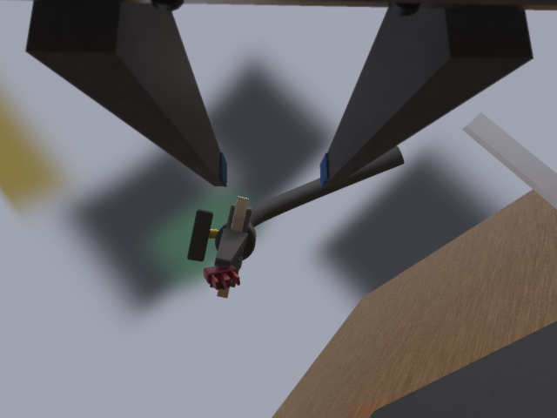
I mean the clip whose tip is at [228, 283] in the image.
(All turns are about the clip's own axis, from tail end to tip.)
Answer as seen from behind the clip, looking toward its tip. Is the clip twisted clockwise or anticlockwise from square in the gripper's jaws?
clockwise
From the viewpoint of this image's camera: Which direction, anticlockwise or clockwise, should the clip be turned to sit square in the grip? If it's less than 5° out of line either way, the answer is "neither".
clockwise
